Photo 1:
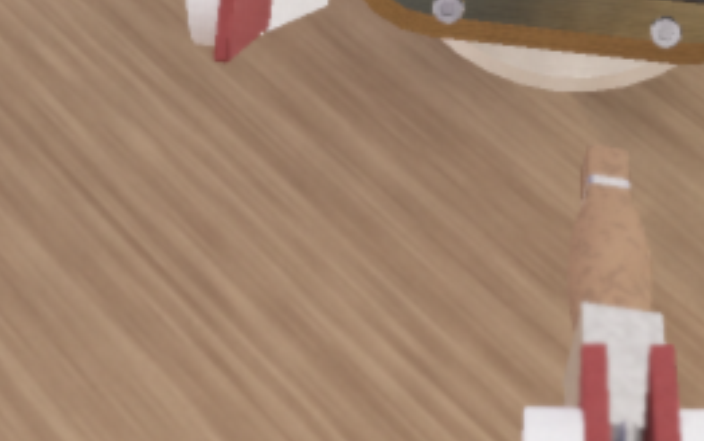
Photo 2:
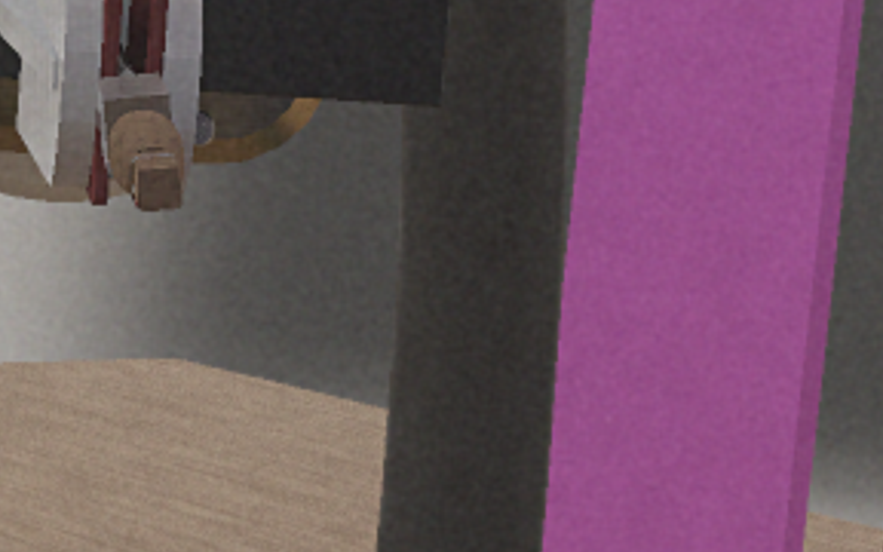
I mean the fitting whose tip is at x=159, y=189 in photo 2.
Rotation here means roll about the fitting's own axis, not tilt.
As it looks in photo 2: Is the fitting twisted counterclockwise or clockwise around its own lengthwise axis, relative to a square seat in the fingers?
counterclockwise
